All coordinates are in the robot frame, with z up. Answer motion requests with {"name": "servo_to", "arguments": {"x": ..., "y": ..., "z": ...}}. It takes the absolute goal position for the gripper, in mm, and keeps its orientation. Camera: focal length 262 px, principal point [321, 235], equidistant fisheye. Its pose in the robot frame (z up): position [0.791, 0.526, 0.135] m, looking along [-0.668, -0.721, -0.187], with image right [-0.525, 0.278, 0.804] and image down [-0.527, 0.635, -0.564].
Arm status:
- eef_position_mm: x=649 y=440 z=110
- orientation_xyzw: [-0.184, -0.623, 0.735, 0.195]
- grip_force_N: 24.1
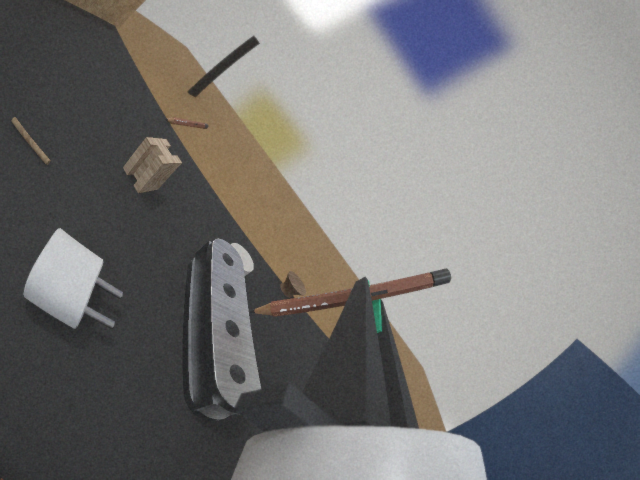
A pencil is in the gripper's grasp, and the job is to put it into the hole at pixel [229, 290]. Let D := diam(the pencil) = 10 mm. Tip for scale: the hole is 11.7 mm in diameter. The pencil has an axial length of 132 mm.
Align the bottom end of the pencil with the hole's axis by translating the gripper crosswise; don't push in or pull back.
{"name": "servo_to", "arguments": {"x": 660, "y": 424, "z": 110}}

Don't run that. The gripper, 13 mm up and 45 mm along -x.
{"name": "servo_to", "arguments": {"x": 604, "y": 440, "z": 123}}
